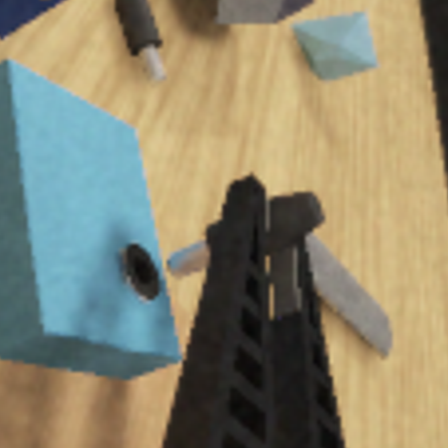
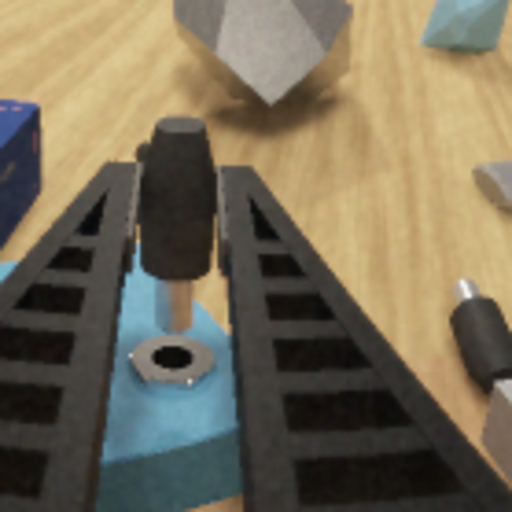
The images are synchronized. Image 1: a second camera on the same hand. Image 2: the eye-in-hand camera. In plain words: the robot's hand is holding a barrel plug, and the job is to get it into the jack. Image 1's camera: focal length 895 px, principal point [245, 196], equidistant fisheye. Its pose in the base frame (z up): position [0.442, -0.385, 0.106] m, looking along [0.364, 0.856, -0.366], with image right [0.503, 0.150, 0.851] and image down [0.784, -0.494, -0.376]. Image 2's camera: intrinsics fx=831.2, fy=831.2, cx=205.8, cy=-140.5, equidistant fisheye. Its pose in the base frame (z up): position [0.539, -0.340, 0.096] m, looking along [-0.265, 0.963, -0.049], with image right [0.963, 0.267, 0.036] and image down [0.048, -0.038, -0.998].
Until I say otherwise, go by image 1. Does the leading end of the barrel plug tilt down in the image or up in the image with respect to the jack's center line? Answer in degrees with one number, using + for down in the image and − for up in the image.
0
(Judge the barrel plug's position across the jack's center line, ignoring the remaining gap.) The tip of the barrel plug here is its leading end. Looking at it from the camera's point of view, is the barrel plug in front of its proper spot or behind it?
front
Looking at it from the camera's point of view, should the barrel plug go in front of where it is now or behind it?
behind
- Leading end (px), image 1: [172, 267]
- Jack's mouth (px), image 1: [142, 271]
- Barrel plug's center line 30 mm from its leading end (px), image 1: [305, 211]
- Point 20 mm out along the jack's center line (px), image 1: [224, 236]
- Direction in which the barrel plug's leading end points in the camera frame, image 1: [-0.85, 0.37, 0.37]
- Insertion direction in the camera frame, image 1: [-0.85, 0.38, 0.37]
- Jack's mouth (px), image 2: [172, 357]
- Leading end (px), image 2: [173, 326]
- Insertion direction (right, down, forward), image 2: [-0.04, 1.00, 0.05]
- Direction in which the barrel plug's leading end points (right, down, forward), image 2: [-0.04, 1.00, 0.05]
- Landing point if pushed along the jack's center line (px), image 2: [172, 366]
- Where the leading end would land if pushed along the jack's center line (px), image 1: [141, 280]
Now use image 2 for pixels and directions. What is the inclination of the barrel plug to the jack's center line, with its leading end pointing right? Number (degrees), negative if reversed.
0
